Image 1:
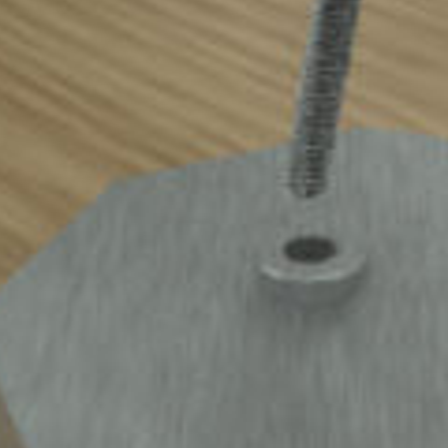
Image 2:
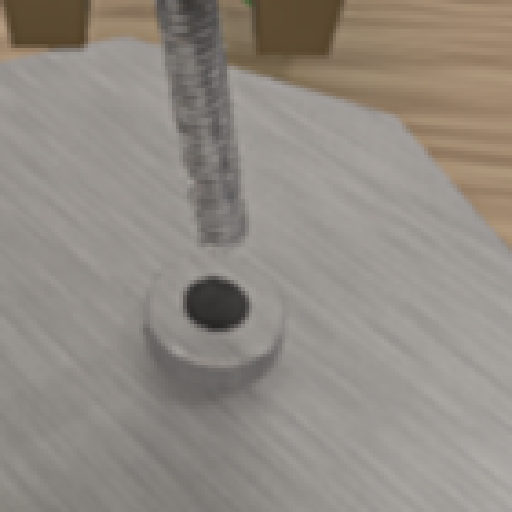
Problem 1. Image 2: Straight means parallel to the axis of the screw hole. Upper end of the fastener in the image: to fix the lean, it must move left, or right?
right

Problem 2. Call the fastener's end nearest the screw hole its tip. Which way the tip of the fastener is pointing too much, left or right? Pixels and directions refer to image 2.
It points too much to the right.

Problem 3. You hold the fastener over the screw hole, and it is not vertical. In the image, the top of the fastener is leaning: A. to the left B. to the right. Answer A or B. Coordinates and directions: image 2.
A

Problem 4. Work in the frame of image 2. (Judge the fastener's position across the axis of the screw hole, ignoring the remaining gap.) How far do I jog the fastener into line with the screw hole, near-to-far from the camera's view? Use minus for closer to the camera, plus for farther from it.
-1.2 mm

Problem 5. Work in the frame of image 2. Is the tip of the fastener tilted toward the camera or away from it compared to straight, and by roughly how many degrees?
Away from the camera, 4.7°

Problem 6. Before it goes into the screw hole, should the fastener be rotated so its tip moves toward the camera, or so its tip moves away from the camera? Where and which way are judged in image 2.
It should be rotated so its tip moves toward the camera.
